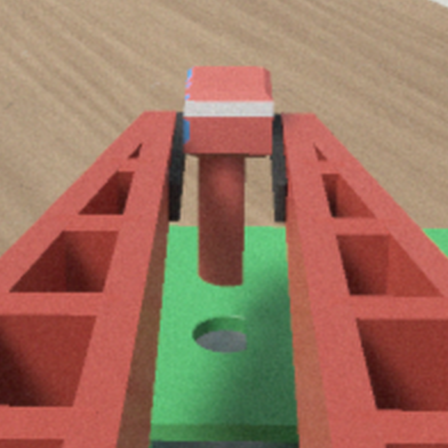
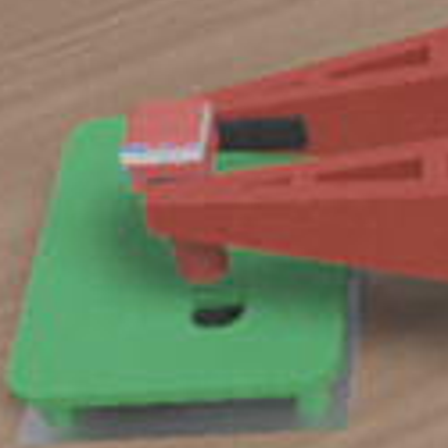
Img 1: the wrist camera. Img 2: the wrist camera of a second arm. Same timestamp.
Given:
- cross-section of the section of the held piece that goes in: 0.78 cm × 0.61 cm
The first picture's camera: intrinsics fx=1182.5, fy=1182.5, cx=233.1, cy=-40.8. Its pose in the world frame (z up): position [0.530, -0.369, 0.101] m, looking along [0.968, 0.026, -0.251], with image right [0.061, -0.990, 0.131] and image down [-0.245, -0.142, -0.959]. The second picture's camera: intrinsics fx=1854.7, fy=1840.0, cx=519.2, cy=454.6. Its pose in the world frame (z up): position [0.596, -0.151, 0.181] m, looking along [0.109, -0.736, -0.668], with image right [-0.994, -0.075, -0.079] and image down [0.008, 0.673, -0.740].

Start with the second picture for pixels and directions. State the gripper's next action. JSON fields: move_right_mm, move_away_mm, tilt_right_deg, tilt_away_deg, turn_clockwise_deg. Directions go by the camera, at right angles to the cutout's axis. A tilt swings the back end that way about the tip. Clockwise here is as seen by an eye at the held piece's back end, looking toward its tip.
{"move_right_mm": 0.1, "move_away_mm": 0.0, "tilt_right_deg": 0, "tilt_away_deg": 0, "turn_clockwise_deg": 0}
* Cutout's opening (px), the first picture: (225, 333)
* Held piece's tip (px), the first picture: (226, 271)
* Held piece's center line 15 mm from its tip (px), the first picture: (227, 167)
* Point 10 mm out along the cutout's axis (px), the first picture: (226, 266)
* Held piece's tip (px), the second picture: (203, 264)
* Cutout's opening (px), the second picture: (216, 308)
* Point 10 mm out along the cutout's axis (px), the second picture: (203, 260)
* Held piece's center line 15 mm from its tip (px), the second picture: (182, 188)
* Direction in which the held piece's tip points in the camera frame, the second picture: [0.08, 0.66, 0.75]
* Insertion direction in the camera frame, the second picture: [0.08, 0.65, 0.75]
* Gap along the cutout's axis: 9.2 mm
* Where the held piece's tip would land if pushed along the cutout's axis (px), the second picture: (216, 308)
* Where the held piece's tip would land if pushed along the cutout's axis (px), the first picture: (225, 332)

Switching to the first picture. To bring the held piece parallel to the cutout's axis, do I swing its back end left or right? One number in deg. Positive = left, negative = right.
0.0
